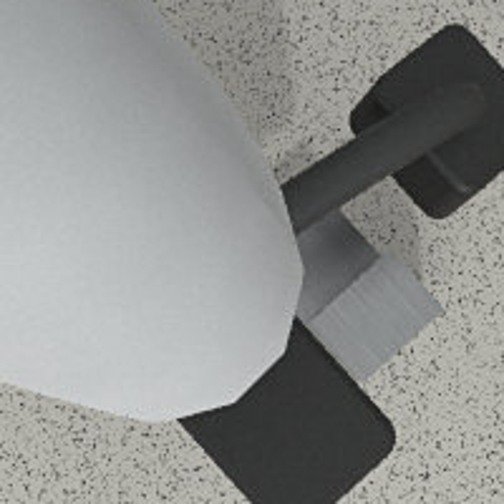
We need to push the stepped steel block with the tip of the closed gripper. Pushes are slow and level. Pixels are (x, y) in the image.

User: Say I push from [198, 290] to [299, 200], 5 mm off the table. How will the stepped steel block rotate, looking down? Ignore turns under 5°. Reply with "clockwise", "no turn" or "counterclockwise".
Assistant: clockwise
